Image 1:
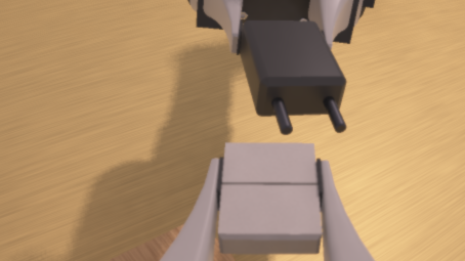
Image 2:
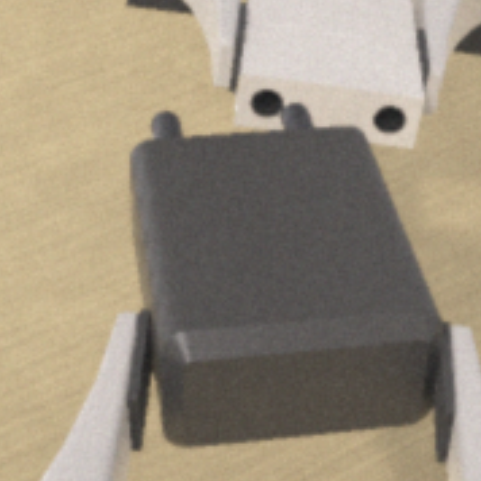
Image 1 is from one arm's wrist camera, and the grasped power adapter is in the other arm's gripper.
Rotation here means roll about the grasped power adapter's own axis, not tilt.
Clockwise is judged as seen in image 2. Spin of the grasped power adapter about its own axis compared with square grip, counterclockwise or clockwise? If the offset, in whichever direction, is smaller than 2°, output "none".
none

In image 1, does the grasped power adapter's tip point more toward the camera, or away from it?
Toward
